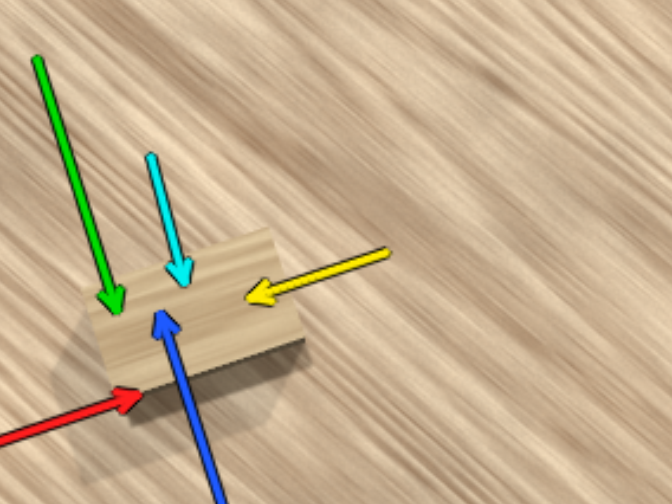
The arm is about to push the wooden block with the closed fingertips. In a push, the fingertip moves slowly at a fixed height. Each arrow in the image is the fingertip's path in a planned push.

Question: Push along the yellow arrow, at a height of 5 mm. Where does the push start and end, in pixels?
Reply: From (386, 252) to (251, 297)

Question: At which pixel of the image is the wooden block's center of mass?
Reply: (195, 316)

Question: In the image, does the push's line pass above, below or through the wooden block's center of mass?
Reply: Through it

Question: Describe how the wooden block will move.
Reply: It slides along with almost no turn.
